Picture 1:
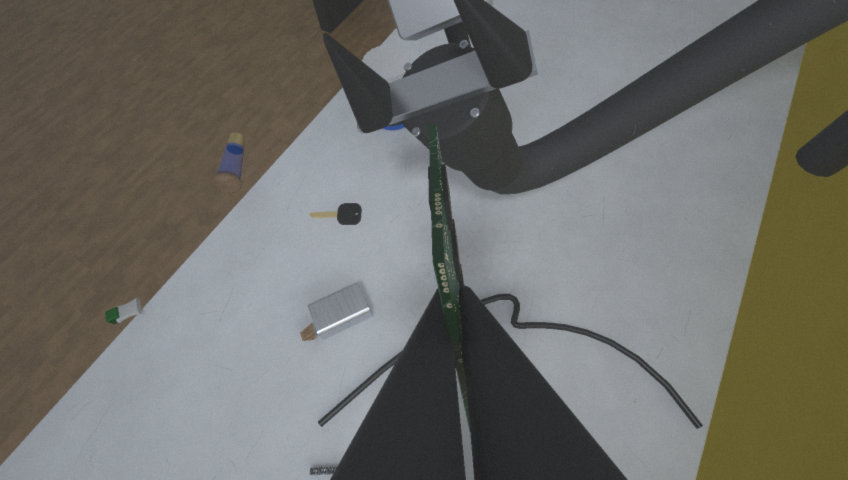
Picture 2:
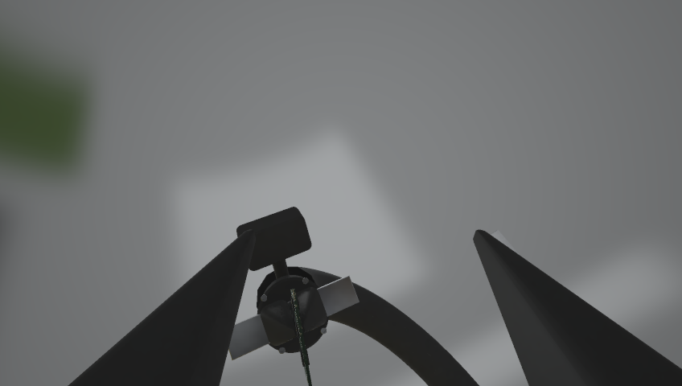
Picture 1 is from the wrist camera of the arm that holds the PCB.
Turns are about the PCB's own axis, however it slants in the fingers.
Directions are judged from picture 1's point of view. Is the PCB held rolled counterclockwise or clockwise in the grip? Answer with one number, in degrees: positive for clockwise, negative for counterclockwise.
-10
